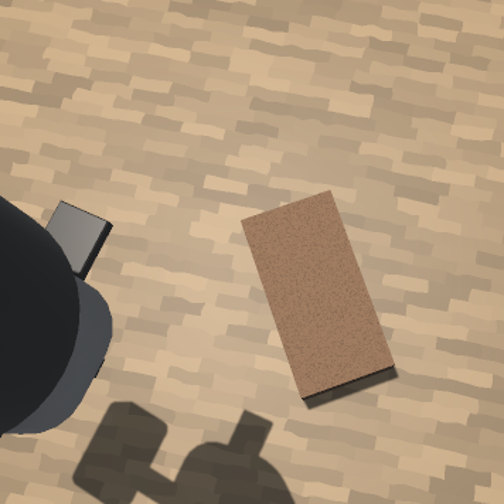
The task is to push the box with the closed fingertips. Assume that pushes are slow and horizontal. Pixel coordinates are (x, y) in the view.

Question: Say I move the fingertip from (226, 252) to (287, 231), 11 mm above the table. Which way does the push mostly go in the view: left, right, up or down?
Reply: right

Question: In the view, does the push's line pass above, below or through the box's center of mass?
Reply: Above it

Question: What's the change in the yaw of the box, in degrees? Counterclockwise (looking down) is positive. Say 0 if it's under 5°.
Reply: -23
